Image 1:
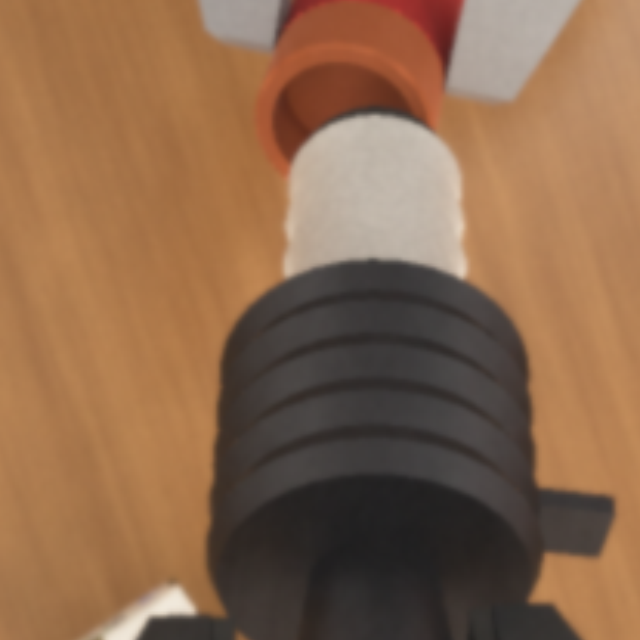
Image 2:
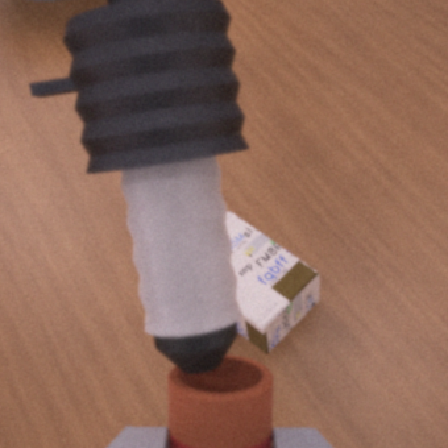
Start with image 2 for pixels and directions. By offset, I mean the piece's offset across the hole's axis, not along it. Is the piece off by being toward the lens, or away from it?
Toward the lens, 0.6 mm.
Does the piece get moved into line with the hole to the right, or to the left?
right
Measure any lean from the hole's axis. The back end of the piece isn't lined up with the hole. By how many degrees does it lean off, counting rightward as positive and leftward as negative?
-9°
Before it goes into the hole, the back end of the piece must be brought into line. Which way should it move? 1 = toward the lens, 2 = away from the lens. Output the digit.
1
